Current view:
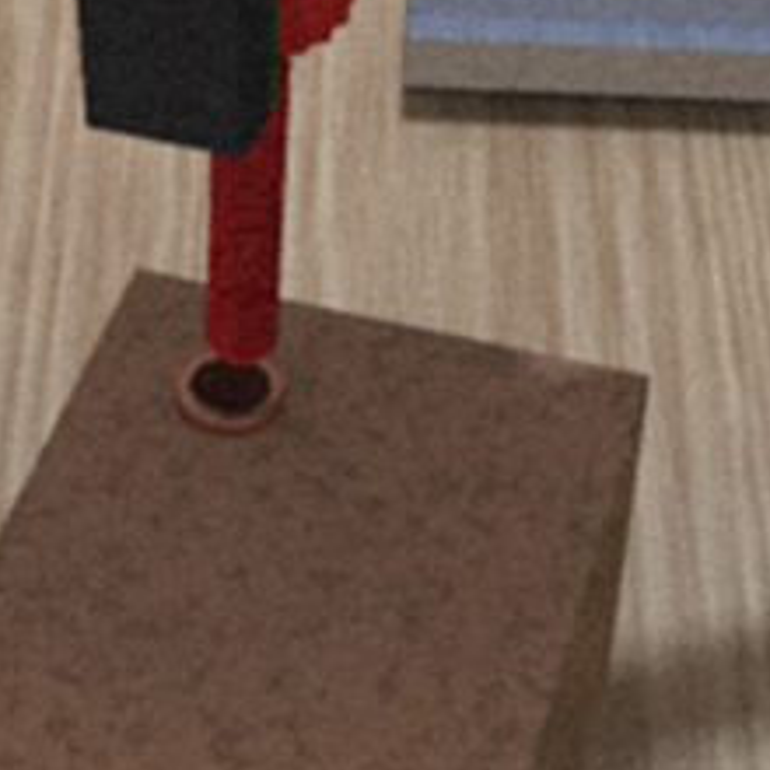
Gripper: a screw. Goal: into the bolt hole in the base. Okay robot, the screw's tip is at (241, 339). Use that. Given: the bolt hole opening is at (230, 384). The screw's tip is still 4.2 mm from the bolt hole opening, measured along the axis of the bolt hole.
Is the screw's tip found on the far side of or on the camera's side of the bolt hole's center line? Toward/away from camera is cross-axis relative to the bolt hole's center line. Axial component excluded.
far side
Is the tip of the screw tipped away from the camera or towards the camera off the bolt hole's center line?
away
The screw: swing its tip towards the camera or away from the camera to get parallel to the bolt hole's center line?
towards
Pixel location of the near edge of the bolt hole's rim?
(230, 412)
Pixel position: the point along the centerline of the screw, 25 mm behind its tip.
(247, 171)
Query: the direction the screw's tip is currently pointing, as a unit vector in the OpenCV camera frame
[-0.06, 0.67, 0.74]
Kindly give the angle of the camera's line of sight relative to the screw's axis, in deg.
43°
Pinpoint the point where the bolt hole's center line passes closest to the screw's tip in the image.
(231, 355)
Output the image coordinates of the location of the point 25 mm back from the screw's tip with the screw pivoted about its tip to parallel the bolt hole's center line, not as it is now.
(244, 155)
